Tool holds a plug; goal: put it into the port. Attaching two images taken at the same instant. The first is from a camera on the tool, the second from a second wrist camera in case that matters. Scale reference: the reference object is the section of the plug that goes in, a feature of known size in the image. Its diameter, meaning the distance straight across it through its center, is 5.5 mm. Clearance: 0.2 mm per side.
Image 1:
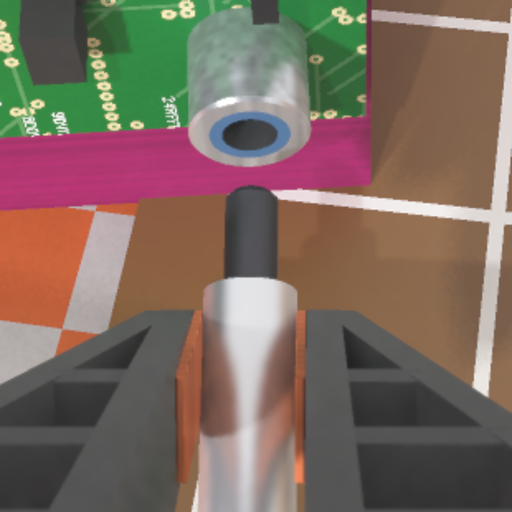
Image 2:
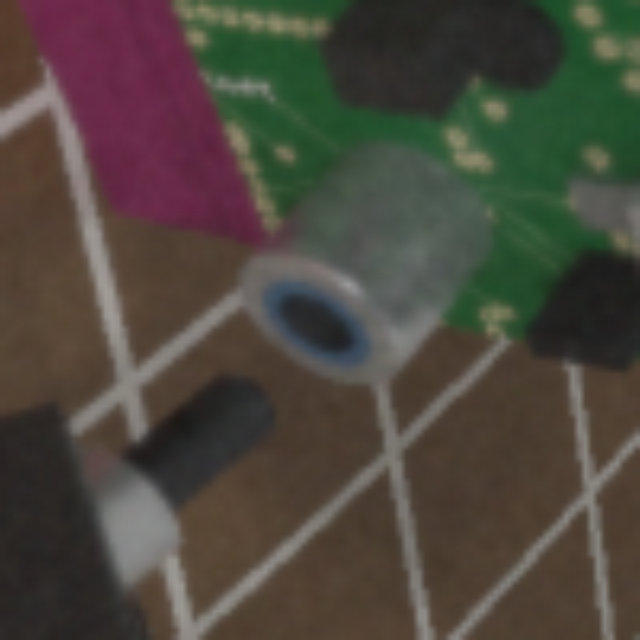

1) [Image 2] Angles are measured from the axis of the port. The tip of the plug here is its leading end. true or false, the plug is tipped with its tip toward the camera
true

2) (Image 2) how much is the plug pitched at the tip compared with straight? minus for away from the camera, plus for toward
+3.4°

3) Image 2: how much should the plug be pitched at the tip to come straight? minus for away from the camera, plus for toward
-3.4°

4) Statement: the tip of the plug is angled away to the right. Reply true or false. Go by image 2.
true

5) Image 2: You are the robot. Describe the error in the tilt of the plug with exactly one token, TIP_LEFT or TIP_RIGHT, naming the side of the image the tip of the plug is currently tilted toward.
TIP_RIGHT
